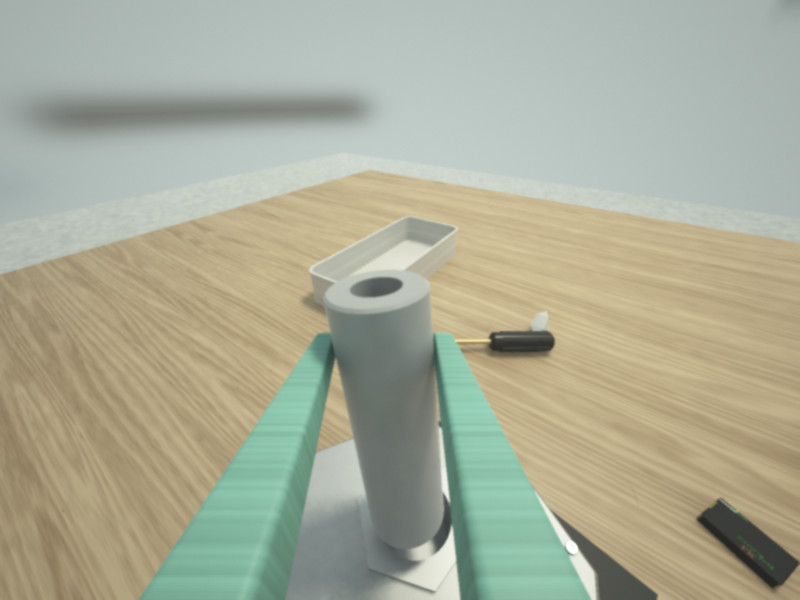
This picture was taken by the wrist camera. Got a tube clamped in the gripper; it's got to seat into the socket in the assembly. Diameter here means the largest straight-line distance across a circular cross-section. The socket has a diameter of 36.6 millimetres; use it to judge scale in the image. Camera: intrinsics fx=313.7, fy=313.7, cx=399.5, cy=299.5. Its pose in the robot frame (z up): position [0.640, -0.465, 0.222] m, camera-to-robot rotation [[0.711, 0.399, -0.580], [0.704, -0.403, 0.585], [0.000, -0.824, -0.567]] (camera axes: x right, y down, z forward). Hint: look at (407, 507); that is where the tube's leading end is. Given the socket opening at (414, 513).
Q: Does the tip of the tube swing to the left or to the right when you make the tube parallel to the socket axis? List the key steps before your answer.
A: Tip at (407, 507)
50 mm back along its center line: (395, 426)
If it were straight, that would be at (408, 446)
The difference has a component of 14.5 px to the left
At about 2.64 px/mm, that's 14.5 / 2.64 = 5.5 mm
Its top leans asin(5.5 / 50) = 6° that way, so its tip points to the right
Final answer: Left
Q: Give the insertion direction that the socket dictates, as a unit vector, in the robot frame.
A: [0.00, 0.00, -1.00]
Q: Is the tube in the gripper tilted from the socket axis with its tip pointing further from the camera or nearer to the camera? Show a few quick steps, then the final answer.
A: If it were straight, the tube would be seen about 22° from end-on
It's seen about 32° from end-on
Its top leans 32 - 22 = 10° further from the camera, so its tip points nearer to the camera
Final answer: Nearer
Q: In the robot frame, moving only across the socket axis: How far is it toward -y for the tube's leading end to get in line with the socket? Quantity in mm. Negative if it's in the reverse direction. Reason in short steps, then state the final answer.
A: Move to the right ≈ 3.5 mm, along [0.76, 0.65, 0.00]
Move further from the camera ≈ 2.7 mm, along [-0.65, 0.76, 0.00]
y: 3.5 × 0.65 + 2.7 × 0.76 = 4.3 mm
Final answer: -4.3
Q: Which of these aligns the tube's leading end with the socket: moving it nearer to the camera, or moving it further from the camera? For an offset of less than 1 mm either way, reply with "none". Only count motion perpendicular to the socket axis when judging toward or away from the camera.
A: Further
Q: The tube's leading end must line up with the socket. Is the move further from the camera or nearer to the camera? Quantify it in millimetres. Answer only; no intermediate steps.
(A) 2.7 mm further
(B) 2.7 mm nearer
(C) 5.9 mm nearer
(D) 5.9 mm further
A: A
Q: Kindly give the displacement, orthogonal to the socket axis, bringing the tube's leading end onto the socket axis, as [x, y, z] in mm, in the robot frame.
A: [0.9, 4.3, 0.0]
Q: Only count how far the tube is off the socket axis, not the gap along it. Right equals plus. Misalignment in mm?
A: -3.5 mm
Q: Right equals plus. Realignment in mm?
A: 3.5 mm
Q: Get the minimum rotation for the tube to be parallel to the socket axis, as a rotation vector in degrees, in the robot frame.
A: [3, 11, 0]
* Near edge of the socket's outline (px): (412, 560)
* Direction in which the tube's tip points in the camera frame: [0.10, 0.91, 0.41]
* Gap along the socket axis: 12.4 mm
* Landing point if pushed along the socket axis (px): (406, 519)
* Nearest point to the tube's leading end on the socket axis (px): (414, 501)
